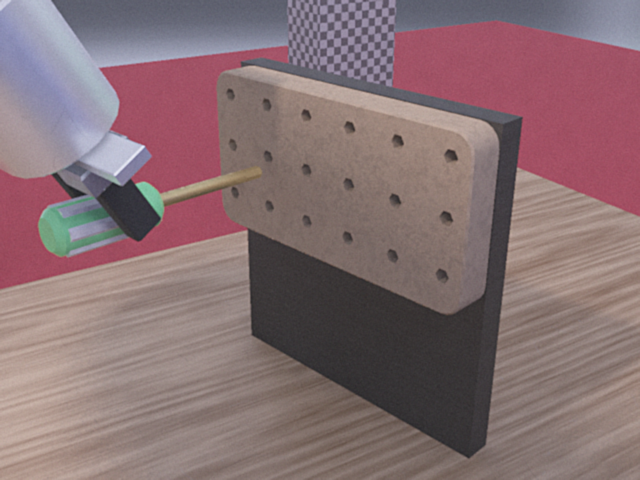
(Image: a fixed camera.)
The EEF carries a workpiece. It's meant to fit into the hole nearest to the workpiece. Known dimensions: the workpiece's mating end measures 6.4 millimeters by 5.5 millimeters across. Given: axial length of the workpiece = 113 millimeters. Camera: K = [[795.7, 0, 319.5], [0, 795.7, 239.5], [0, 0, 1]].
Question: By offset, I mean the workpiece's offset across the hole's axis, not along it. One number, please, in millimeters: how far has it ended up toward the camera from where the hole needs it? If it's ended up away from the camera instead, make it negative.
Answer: -2.5 mm
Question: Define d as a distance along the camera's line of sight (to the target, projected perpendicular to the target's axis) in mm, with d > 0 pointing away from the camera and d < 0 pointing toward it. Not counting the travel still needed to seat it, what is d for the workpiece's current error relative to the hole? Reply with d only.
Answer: 2.5
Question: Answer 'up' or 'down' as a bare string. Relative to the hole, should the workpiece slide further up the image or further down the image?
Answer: up
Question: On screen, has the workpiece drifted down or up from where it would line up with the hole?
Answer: Down
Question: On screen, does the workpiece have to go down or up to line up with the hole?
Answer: Up
